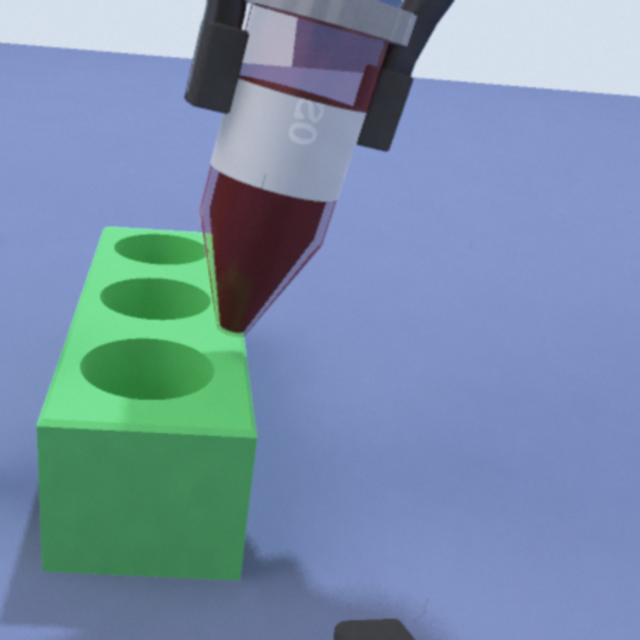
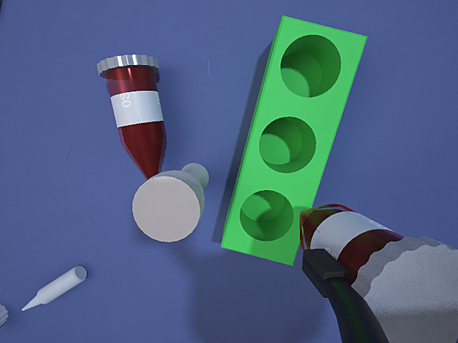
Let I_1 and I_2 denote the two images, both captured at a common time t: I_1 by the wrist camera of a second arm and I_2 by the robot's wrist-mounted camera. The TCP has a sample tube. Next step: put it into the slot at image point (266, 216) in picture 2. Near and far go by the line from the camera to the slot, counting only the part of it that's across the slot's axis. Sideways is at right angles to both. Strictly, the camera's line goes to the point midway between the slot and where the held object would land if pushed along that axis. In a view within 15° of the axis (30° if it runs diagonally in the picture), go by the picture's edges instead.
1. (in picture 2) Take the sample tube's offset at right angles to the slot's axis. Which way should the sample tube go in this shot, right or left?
It should go left.
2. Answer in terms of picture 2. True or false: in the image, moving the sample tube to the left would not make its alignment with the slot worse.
True
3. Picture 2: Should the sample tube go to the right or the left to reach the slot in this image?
The left
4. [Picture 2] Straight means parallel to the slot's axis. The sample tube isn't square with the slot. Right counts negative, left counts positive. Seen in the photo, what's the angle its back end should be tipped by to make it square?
9.4°
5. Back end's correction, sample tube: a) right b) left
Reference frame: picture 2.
b
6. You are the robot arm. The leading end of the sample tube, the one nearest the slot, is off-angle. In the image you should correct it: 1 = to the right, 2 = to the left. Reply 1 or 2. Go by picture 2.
1
